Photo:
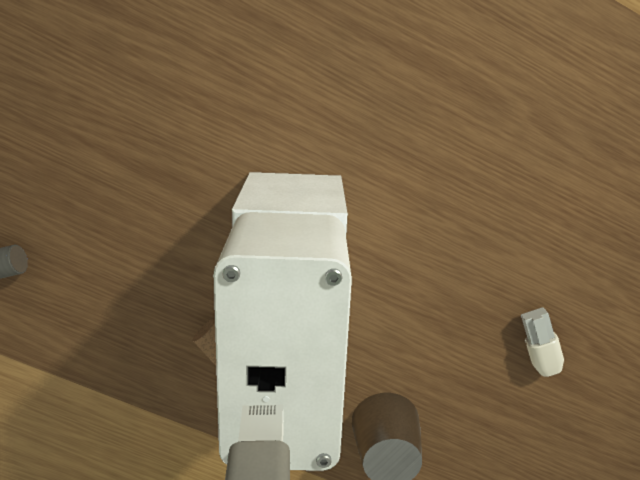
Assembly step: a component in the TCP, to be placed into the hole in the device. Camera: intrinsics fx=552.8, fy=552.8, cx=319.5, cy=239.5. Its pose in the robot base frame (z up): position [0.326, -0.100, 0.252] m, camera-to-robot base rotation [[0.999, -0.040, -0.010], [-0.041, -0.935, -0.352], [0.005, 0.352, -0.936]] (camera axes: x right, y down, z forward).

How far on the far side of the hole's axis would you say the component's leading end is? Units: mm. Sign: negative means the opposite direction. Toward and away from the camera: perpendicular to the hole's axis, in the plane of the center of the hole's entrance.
0.5

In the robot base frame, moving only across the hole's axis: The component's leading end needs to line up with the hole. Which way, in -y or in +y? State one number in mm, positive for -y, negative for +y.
-0.6

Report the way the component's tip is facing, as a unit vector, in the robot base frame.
[-0.02, 0.14, -0.99]

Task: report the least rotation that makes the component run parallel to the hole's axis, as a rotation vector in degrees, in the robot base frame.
[-8, -1, 0]

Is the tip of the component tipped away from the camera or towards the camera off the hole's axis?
Towards

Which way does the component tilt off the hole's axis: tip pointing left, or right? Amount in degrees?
Left, 3°
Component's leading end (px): (263, 412)
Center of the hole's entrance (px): (266, 376)
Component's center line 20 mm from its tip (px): (258, 470)
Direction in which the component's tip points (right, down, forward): [-0.03, -0.48, 0.88]

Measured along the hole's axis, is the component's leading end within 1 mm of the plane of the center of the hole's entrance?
No
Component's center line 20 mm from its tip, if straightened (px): (256, 462)
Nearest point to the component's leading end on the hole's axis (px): (261, 411)
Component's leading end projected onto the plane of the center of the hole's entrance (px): (268, 377)
